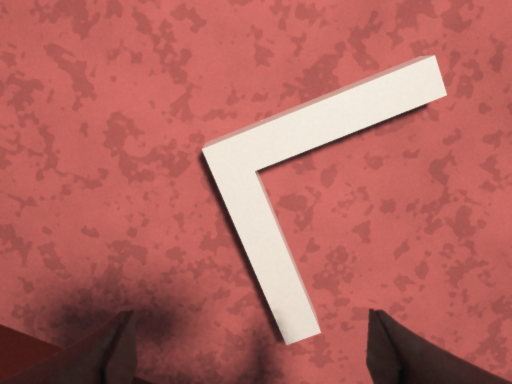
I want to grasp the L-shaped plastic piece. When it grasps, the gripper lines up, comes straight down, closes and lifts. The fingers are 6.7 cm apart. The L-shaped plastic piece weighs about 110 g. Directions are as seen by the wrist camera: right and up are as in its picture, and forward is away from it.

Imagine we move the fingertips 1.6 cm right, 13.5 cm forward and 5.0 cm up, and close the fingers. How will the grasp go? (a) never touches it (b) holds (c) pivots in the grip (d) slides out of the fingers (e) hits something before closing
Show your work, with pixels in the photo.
Open fingertips: (221, 177) and (342, 177)
Their height above the table: 1.6 cm
Way in: a finger hits the L-shaped plastic piece at (220, 184).
Answer: e
